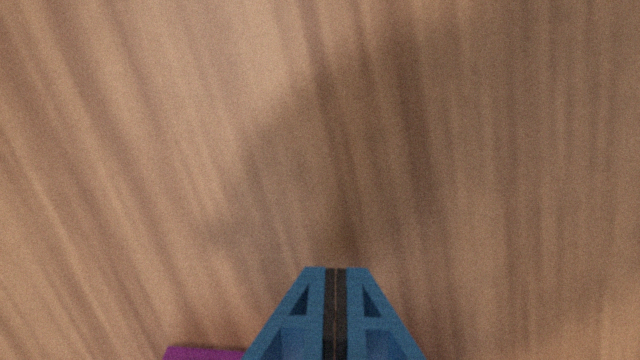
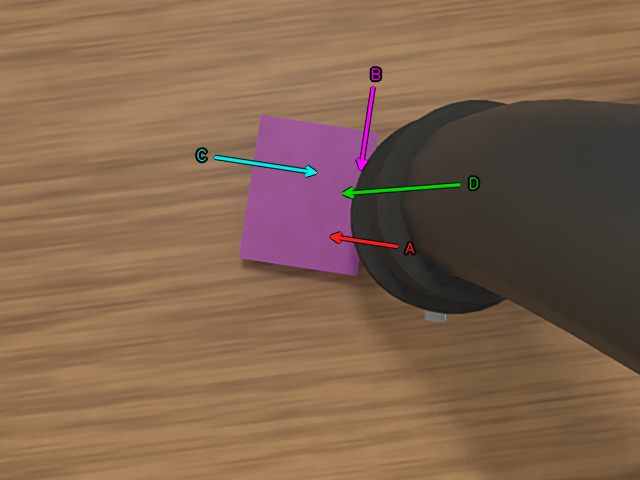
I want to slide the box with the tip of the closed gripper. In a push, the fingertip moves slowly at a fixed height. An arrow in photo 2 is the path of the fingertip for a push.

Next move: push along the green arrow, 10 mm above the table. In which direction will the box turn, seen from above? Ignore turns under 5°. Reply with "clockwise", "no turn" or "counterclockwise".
no turn
